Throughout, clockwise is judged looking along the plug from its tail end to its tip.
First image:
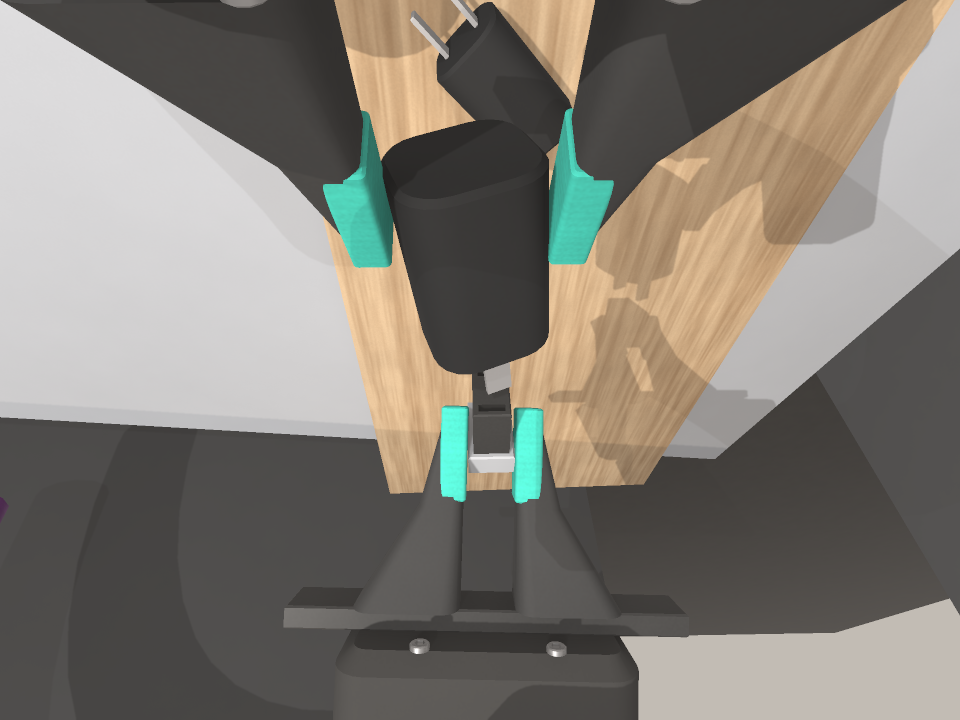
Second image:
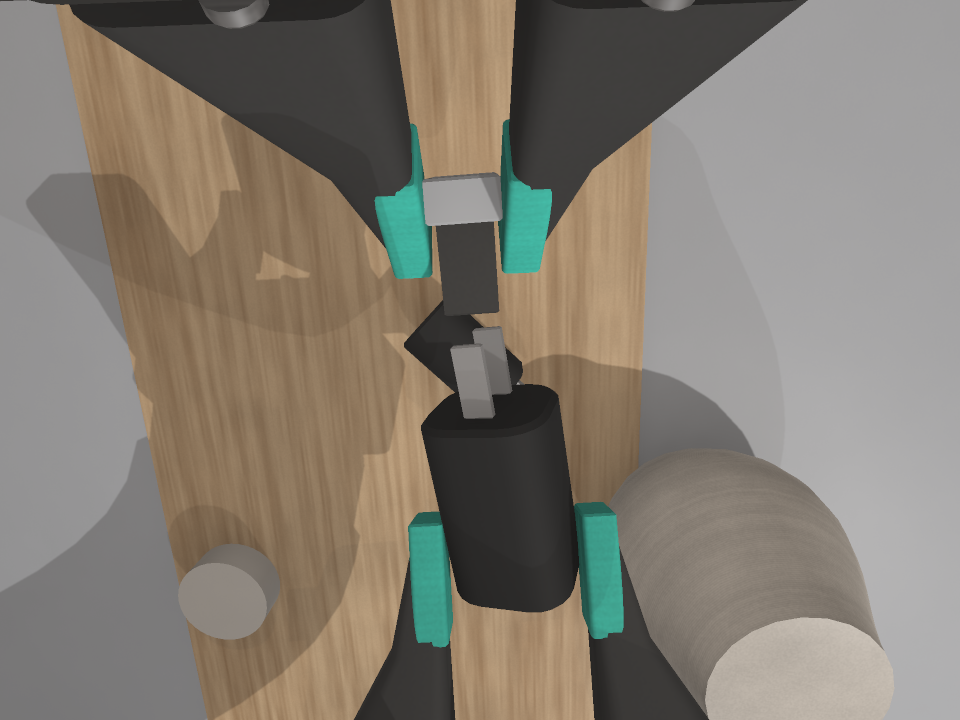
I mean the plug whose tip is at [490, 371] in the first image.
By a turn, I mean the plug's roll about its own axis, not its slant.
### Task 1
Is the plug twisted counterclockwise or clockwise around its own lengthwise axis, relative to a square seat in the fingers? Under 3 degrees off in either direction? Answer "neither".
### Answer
counterclockwise
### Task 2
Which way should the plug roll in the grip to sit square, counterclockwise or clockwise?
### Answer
clockwise
